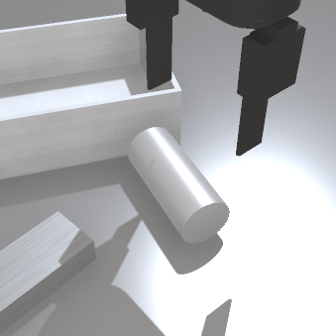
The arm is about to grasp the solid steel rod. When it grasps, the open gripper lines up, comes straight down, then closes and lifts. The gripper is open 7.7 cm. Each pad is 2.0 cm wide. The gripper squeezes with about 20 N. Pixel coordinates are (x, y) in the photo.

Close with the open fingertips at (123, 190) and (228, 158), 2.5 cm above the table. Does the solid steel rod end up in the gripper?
No.
